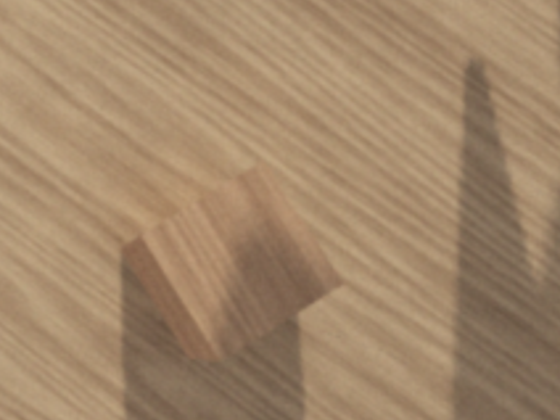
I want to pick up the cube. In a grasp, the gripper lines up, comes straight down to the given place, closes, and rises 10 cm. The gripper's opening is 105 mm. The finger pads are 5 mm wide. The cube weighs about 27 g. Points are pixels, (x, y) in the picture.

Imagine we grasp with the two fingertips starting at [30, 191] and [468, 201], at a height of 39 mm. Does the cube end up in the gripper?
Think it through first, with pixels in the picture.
Way in: clear.
Between the pads: nothing. They close 3 mm short of it.
Answer: No
